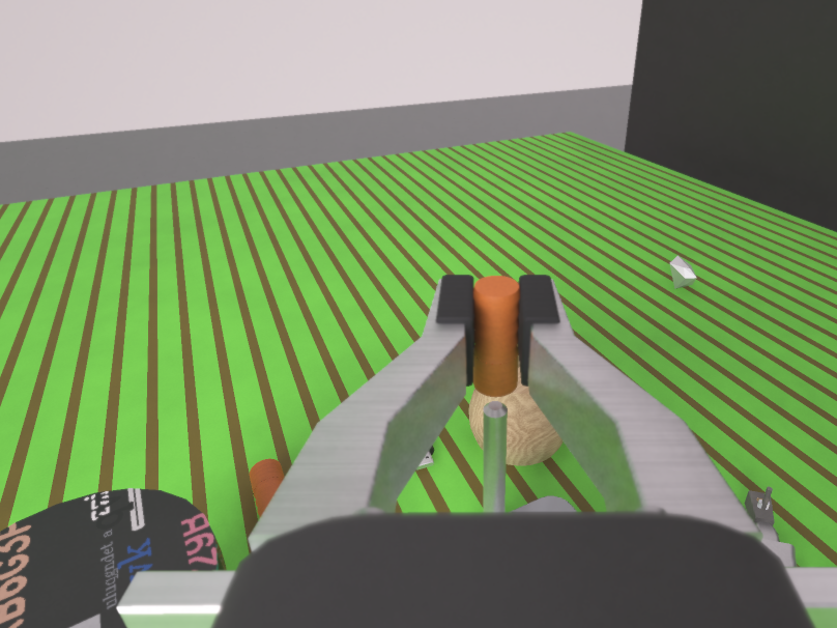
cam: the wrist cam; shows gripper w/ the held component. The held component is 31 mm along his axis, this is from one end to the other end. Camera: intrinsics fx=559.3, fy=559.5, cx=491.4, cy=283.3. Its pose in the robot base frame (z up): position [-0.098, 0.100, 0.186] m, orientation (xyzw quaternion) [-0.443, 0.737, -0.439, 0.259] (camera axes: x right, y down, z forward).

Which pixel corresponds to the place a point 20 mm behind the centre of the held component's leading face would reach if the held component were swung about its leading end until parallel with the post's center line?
[496, 323]
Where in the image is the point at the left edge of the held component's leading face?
[473, 383]
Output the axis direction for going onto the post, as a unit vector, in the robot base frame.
[0.00, 0.00, -1.00]
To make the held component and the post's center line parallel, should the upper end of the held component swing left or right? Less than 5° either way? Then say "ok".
ok
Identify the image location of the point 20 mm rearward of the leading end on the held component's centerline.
[496, 323]
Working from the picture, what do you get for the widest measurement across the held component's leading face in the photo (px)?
44
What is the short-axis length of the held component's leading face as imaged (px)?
28
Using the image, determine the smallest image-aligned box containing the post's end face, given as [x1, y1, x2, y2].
[488, 400, 502, 410]
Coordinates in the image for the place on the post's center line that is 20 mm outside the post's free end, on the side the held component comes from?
[496, 347]
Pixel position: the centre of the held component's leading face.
[495, 383]
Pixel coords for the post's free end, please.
[495, 405]
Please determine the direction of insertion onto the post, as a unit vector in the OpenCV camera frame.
[-0.01, 0.88, 0.48]
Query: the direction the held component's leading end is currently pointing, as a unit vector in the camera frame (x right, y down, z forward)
[-0.01, 0.88, 0.48]
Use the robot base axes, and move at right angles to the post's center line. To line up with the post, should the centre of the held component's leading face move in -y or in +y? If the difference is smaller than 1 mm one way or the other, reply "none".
none
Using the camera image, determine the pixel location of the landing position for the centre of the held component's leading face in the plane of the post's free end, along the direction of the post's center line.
[495, 402]
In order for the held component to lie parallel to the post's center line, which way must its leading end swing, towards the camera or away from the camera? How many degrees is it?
0°
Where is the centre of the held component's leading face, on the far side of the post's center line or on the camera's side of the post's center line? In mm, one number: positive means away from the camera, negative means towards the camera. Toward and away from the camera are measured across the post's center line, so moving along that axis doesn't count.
+1.4
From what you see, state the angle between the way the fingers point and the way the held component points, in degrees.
90
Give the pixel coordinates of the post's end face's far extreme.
[495, 400]
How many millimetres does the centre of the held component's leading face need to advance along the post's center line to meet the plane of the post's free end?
6.8 mm
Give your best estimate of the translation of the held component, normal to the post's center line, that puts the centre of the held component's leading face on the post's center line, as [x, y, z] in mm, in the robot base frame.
[-1.3, 0.7, 0.0]
